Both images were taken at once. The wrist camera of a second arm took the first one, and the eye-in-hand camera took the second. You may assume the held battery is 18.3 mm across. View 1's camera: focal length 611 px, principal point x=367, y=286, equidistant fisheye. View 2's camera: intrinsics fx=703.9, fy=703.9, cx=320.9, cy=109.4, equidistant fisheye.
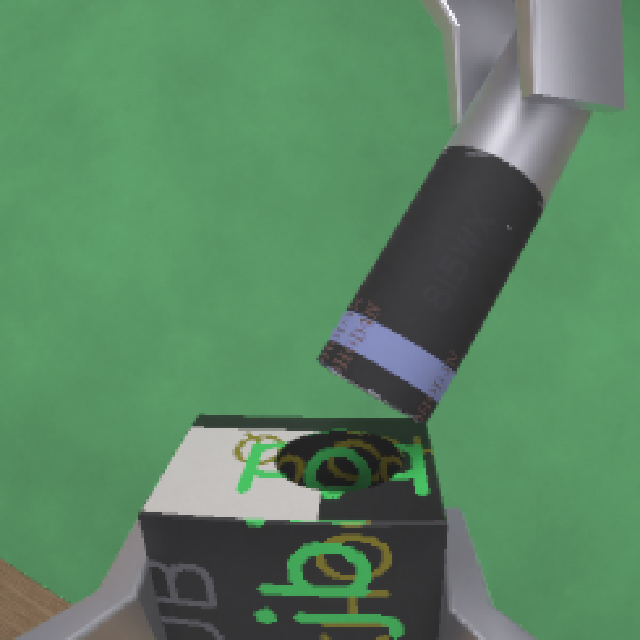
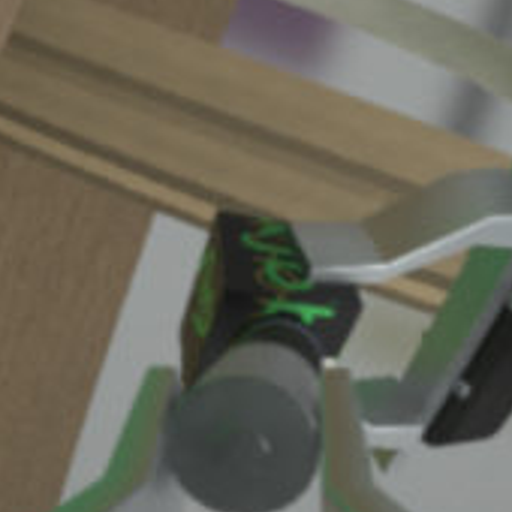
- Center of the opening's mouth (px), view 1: x=339, y=458
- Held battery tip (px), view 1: x=369, y=394
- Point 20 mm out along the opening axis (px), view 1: x=336, y=329
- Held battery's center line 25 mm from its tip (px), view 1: x=454, y=248
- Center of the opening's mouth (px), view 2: x=272, y=344
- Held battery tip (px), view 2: x=279, y=361
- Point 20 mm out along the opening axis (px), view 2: x=285, y=412
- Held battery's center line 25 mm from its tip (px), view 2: x=269, y=384
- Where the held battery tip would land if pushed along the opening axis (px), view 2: x=273, y=329
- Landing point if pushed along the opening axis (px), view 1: x=369, y=454

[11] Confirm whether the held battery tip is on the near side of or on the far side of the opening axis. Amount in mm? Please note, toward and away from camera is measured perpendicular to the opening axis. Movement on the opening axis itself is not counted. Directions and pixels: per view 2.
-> 4.6 mm to the near side

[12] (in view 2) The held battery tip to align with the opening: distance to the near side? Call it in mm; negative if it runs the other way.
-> -4.6

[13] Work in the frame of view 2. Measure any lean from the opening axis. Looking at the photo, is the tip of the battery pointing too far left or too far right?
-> It's pointing too far right.

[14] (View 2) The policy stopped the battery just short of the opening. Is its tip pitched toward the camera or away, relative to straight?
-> Its tip is pitched away from the camera.

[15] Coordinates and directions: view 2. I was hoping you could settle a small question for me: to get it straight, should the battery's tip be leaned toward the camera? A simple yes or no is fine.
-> Yes

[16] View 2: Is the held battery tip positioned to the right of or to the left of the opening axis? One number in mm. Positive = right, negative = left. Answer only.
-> 0.8
